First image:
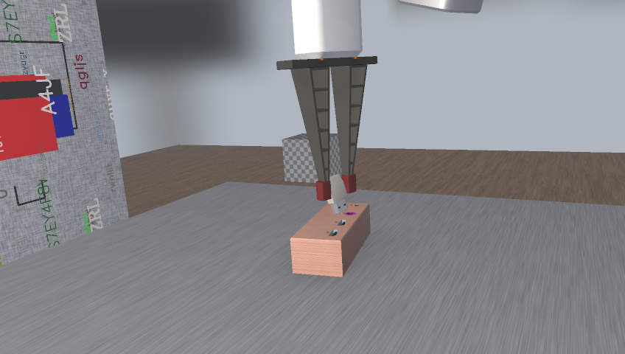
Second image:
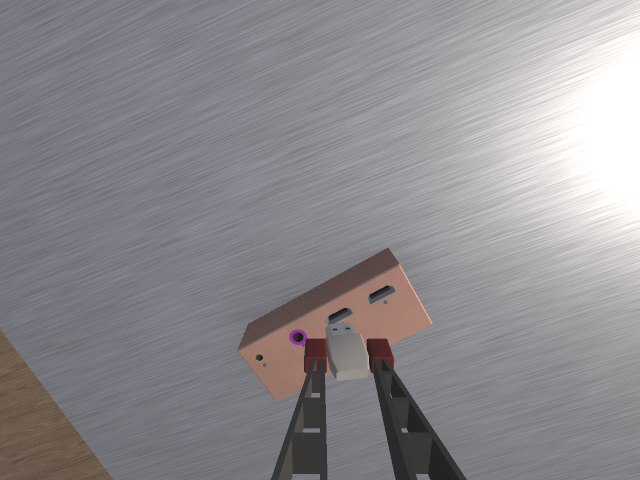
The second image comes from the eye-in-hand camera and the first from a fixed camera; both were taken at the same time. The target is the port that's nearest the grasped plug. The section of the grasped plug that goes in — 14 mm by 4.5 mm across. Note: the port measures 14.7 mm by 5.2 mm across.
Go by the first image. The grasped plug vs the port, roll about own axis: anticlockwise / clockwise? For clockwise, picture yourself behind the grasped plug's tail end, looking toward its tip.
clockwise
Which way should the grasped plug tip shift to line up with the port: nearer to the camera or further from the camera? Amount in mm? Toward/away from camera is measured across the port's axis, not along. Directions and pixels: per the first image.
nearer, 0.2 mm
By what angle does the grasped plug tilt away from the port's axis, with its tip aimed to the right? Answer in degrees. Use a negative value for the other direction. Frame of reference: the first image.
14
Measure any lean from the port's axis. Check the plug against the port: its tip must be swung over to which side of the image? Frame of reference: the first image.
Left
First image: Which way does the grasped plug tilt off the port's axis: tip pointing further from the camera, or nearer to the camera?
nearer
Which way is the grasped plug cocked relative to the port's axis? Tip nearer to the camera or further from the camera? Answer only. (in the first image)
nearer
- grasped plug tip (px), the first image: x=341, y=211
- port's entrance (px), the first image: x=342, y=222
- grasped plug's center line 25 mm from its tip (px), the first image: x=332, y=181
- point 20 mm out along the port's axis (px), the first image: x=341, y=198
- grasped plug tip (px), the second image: x=339, y=326
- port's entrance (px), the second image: x=338, y=316
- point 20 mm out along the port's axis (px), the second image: x=340, y=337
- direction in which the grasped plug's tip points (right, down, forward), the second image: [-0.14, -0.47, 0.87]
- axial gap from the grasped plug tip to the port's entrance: 9.6 mm
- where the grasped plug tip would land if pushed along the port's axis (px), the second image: x=338, y=316
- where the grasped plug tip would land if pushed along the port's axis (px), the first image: x=342, y=222
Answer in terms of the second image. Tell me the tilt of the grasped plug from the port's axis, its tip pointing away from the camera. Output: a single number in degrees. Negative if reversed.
-13
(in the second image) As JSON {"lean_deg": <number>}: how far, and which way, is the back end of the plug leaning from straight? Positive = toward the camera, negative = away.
{"lean_deg": -13}
